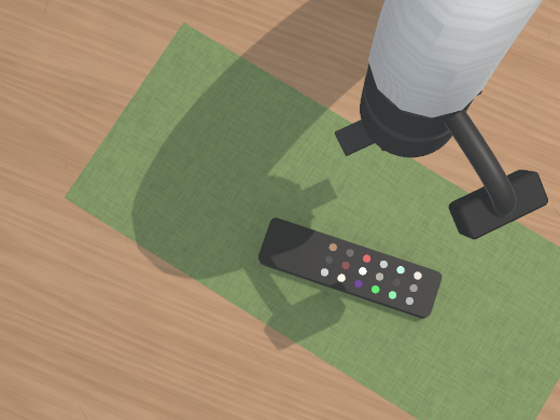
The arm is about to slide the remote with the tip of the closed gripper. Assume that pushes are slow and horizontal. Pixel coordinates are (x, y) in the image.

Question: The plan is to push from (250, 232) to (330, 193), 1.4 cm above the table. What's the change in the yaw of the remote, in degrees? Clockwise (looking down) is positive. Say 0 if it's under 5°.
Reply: 34
